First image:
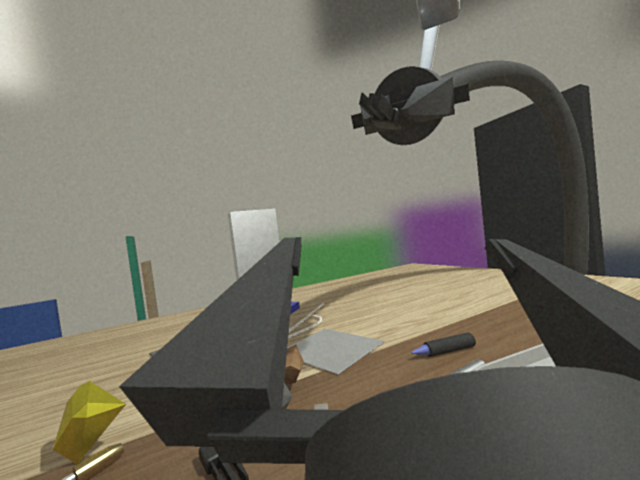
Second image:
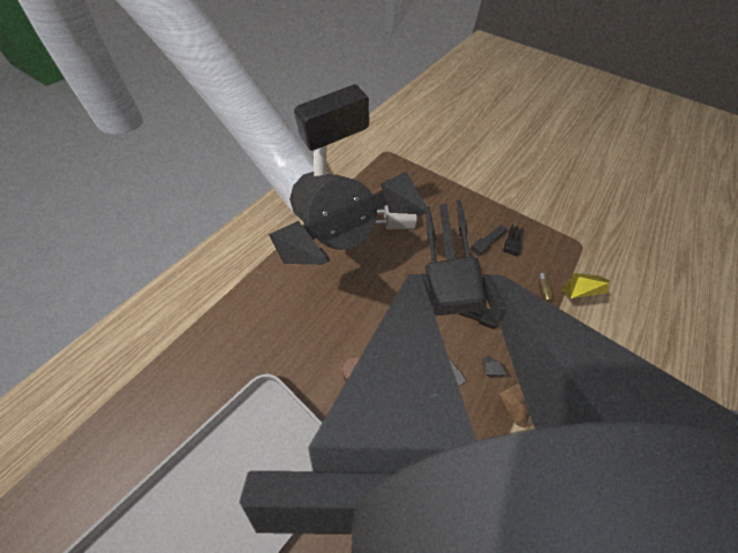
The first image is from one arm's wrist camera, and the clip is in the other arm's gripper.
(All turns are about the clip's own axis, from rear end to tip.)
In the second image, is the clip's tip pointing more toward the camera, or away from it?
Away
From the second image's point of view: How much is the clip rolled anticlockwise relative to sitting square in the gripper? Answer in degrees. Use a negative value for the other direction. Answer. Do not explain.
+18
